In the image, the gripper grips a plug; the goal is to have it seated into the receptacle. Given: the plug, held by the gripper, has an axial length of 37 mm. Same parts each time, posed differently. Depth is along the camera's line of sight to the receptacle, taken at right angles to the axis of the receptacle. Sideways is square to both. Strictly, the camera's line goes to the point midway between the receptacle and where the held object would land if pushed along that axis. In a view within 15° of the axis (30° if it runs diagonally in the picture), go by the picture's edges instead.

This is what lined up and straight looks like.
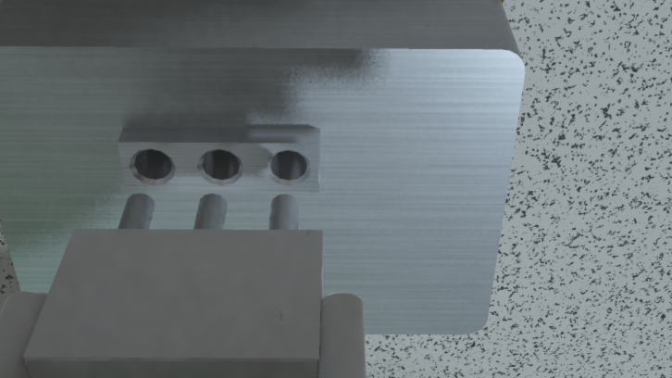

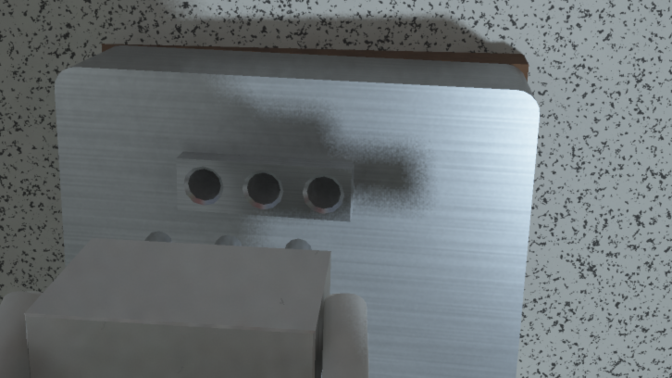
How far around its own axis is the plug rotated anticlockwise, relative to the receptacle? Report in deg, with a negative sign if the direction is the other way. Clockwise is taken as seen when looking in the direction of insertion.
0
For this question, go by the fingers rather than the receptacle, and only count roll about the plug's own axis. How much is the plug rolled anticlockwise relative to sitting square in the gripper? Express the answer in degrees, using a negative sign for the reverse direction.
-1
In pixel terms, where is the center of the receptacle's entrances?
(262, 190)
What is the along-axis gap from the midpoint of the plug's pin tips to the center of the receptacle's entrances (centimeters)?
2.33 cm

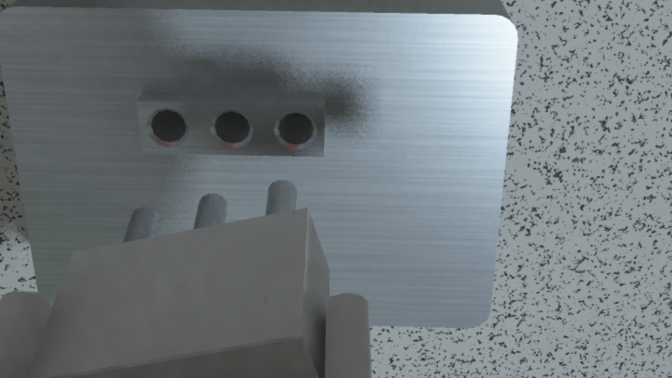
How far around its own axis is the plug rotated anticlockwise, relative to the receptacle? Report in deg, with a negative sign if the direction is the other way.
+14
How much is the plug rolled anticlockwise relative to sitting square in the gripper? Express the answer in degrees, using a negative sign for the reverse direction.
+14
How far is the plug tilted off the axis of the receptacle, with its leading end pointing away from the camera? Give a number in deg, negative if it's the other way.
-9
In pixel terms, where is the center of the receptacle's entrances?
(231, 129)
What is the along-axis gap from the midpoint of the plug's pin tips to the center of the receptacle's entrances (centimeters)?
2.05 cm

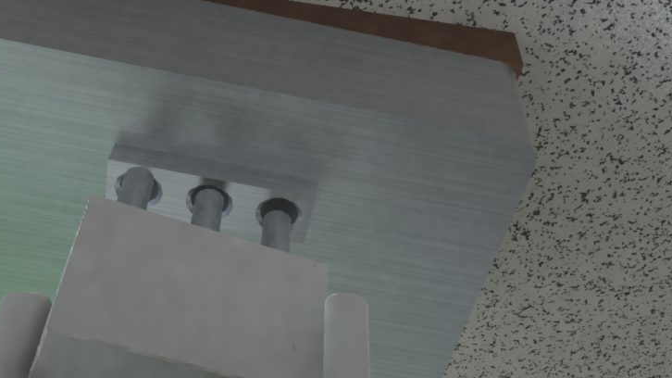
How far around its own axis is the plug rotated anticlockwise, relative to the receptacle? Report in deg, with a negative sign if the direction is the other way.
-12
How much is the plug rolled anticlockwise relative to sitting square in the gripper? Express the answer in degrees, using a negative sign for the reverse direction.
-24
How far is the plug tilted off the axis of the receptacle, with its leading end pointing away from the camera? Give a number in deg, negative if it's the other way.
-1
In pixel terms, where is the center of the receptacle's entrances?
(209, 202)
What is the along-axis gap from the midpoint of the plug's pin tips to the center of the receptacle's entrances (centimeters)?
0.20 cm

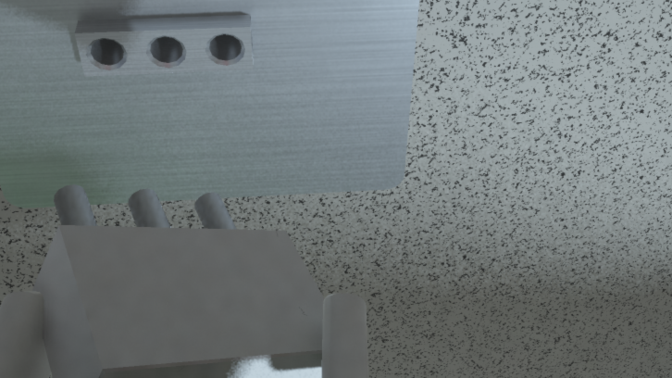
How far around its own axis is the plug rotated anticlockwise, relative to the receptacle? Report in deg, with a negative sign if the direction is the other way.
-28
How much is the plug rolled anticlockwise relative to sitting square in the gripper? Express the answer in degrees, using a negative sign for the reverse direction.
-29
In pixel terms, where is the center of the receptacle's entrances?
(166, 52)
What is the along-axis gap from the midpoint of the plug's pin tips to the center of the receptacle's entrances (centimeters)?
4.43 cm

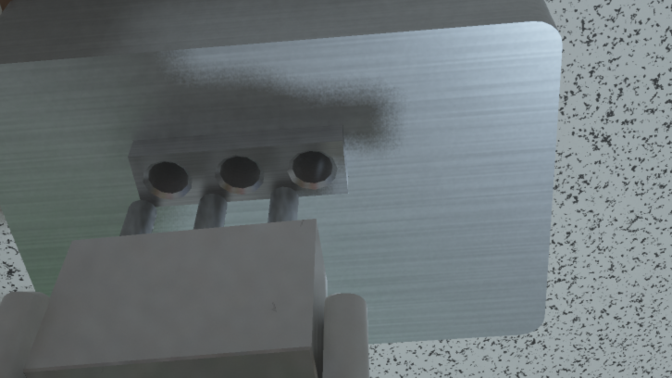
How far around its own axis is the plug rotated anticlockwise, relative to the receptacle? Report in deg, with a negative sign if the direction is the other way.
+2
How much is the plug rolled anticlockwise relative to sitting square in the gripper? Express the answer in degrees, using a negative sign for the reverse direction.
+7
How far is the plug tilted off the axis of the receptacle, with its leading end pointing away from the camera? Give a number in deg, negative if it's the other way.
0
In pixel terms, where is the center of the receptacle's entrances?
(239, 175)
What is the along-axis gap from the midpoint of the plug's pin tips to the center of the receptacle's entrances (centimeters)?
0.10 cm

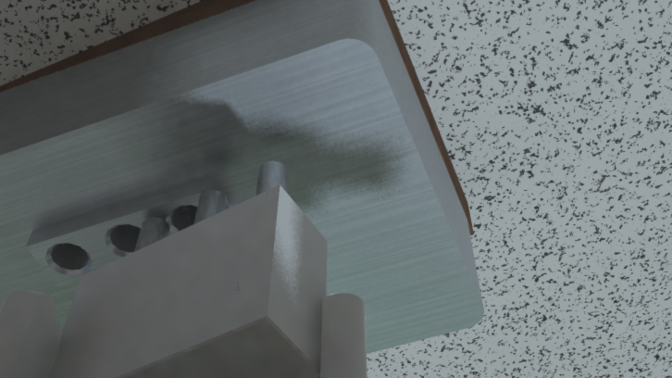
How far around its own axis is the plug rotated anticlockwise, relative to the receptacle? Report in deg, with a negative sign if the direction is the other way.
+9
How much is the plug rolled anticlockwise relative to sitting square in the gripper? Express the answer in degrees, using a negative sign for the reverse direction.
+31
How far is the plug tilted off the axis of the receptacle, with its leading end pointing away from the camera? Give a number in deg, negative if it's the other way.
-1
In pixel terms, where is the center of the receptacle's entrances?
(128, 241)
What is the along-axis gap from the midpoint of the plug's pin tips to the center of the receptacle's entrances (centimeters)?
0.12 cm
